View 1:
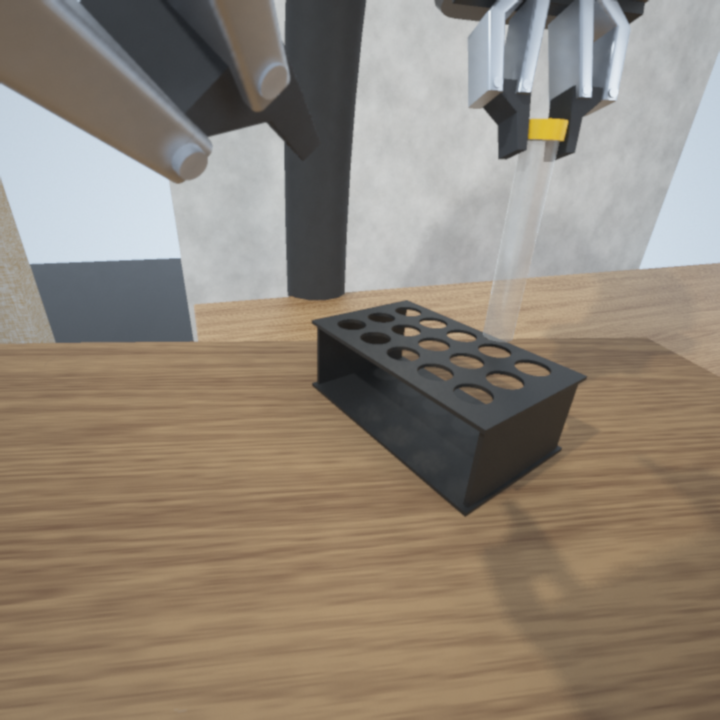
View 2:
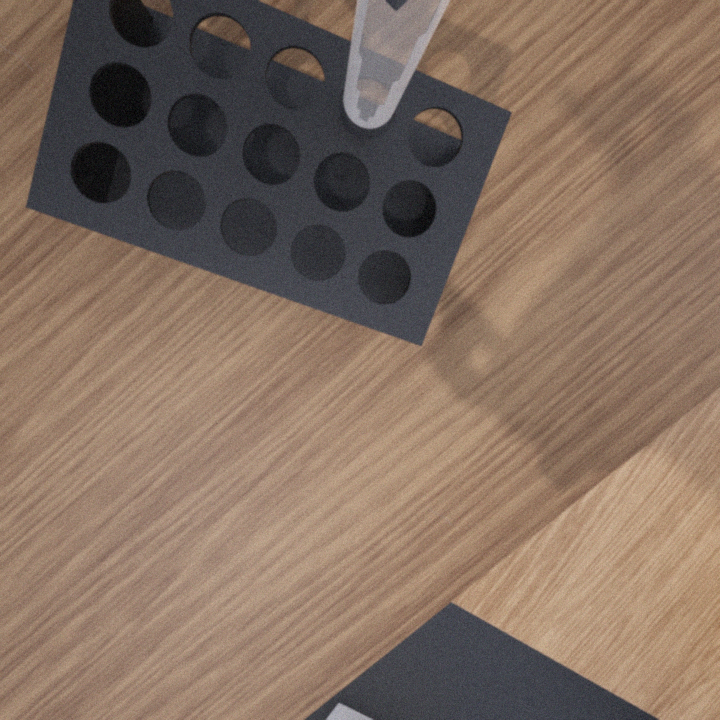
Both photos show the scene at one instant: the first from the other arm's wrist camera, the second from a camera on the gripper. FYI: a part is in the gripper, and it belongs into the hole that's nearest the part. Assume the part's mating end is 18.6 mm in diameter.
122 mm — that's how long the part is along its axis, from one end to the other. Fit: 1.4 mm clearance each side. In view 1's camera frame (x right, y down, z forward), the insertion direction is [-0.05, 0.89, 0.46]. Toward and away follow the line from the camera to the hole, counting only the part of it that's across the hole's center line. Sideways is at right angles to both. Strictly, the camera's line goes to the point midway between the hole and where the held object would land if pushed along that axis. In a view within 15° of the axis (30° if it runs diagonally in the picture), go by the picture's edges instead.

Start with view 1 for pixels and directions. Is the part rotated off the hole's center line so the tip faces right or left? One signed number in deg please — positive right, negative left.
0
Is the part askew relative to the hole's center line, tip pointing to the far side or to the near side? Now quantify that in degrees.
0°
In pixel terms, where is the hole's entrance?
(494, 350)
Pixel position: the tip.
(497, 337)
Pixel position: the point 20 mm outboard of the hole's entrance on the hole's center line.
(500, 322)
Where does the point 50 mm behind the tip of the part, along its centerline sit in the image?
(514, 260)
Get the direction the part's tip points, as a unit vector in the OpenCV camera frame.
[-0.04, 0.89, 0.46]
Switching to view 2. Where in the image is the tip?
(369, 100)
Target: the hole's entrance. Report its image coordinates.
(367, 108)
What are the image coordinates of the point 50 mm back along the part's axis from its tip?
(387, 42)
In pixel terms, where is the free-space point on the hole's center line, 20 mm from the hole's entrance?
(372, 91)
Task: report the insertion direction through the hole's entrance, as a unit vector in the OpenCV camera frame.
[-0.08, -0.21, 0.97]
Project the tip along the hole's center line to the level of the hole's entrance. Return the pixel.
(366, 108)
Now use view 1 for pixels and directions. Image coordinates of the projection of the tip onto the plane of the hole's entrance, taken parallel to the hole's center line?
(494, 350)
